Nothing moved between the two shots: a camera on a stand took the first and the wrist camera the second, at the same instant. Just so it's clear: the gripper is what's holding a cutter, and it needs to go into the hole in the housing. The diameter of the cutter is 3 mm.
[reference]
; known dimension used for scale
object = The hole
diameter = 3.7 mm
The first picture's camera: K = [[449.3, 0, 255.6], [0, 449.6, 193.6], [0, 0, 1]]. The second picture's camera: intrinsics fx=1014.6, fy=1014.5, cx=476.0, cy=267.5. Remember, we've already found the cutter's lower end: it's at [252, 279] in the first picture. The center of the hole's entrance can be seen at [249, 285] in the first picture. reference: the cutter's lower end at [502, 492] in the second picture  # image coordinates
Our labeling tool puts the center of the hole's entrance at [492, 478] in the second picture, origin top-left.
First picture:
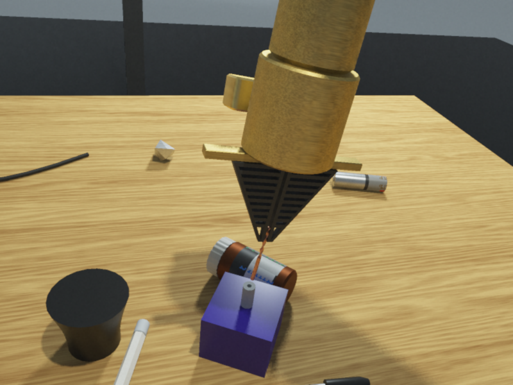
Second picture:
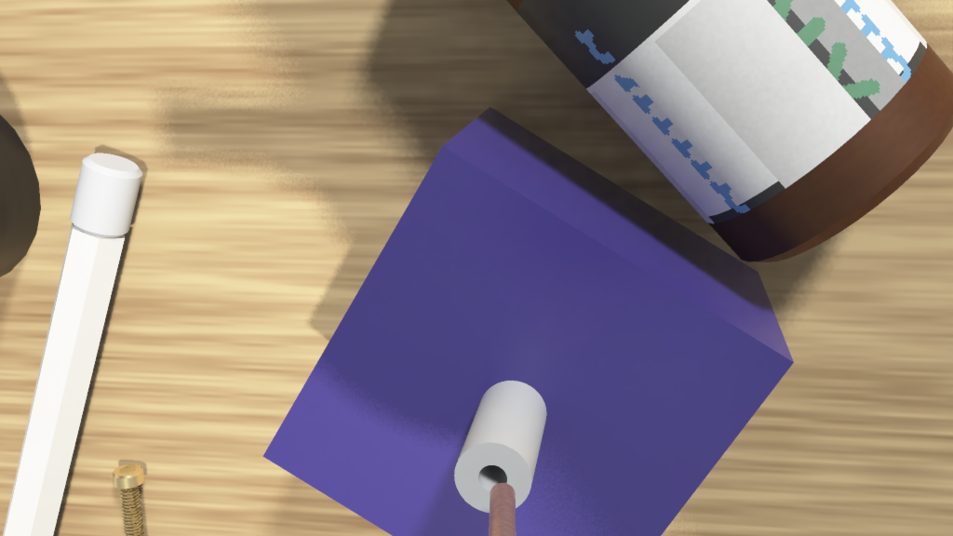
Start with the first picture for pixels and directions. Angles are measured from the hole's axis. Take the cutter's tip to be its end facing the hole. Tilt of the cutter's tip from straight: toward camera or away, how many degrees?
Toward, 2°

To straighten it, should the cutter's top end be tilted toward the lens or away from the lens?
Toward the lens, 2 degrees.

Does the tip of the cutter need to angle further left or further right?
Further right

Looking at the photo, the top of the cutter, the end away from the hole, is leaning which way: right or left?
right

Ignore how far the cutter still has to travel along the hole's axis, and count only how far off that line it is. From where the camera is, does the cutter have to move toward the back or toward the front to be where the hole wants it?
front
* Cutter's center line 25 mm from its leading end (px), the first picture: [259, 255]
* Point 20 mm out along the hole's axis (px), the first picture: [252, 266]
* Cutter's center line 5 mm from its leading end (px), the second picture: [502, 514]
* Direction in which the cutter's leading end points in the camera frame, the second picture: [0.03, -0.29, 0.96]
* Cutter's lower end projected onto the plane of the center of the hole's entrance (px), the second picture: [508, 471]
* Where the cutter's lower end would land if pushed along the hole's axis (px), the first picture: [251, 284]
